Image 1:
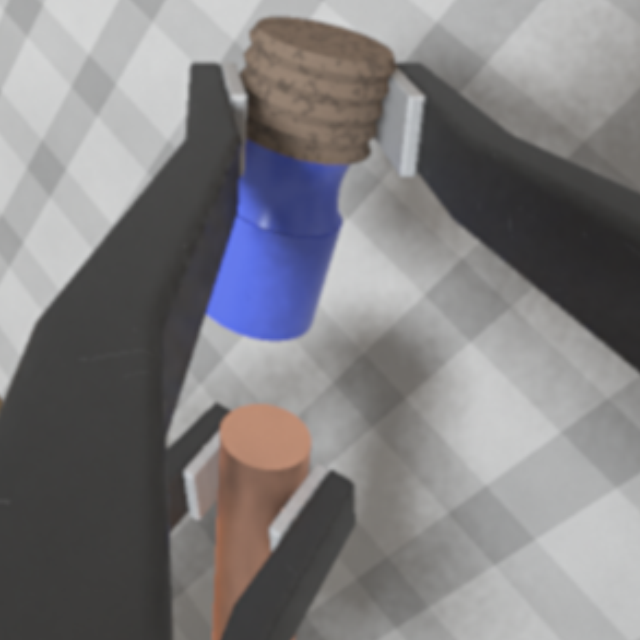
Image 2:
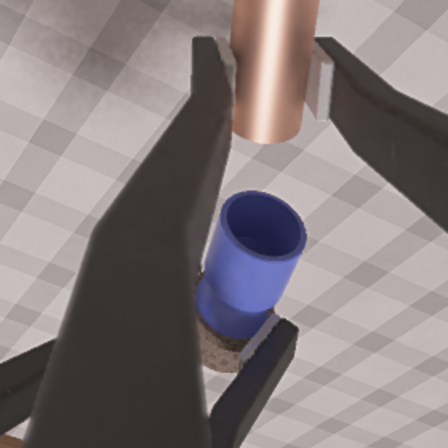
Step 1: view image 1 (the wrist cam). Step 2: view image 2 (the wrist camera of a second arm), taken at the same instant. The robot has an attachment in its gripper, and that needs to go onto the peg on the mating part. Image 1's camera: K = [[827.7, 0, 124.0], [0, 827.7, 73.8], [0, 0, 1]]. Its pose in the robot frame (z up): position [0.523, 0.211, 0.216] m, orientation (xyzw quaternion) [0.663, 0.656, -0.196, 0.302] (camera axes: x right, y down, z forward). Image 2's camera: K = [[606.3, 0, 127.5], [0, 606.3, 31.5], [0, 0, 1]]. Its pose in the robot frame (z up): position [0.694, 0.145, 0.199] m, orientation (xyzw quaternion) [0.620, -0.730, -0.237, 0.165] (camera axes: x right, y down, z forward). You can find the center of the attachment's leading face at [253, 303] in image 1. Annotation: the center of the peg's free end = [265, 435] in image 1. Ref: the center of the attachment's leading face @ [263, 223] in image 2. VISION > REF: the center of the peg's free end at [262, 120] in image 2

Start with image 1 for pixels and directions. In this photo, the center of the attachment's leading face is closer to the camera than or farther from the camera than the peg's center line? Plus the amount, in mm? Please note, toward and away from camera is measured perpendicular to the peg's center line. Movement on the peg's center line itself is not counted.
0.7 mm closer

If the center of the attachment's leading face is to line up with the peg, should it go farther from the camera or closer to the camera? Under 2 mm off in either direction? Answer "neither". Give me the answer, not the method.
neither

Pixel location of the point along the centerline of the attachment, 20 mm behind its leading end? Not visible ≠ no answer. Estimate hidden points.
[282, 195]

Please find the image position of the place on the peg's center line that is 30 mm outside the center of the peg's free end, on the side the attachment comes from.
[274, 285]

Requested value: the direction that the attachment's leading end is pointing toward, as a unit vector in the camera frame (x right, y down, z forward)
[-0.18, 0.93, 0.33]

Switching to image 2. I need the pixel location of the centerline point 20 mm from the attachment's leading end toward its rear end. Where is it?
[242, 276]

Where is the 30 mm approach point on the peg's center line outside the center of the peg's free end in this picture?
[250, 226]

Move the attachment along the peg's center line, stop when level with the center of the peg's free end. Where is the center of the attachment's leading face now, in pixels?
[275, 127]

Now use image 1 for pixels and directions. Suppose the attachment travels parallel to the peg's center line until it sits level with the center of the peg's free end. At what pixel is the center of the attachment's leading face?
[246, 435]

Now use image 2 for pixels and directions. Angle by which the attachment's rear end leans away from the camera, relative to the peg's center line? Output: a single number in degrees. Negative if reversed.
+4
